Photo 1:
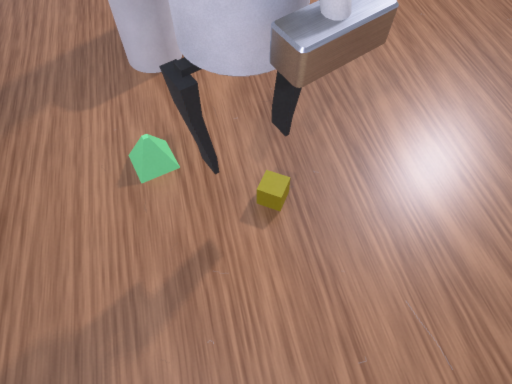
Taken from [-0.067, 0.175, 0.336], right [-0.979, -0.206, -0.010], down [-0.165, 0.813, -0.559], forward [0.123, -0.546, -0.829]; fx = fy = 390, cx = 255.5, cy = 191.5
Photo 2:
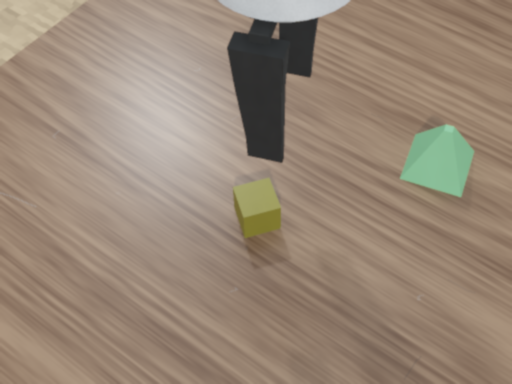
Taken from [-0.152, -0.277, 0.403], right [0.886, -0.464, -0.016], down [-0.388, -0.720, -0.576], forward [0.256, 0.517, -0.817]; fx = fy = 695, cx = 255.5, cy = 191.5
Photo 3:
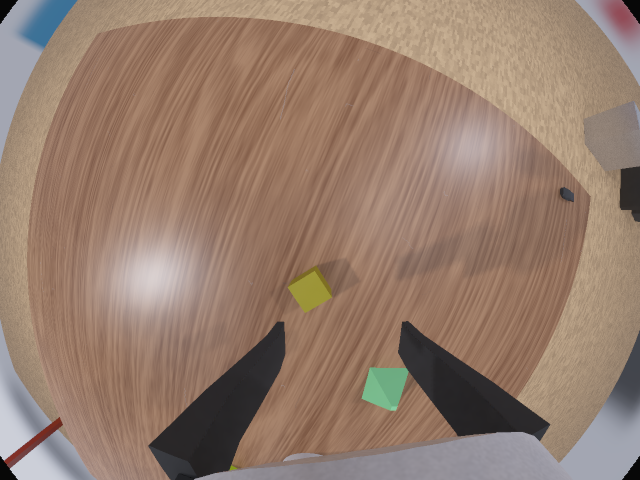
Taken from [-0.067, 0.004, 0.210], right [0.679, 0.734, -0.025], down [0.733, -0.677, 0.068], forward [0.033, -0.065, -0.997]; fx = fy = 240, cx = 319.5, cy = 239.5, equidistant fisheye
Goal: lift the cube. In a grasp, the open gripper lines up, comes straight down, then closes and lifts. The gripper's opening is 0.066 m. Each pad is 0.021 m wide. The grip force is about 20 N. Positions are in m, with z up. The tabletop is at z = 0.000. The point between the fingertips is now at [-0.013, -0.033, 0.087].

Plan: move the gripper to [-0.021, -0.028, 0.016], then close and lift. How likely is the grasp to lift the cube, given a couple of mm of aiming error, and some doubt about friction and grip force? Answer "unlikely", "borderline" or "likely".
unlikely
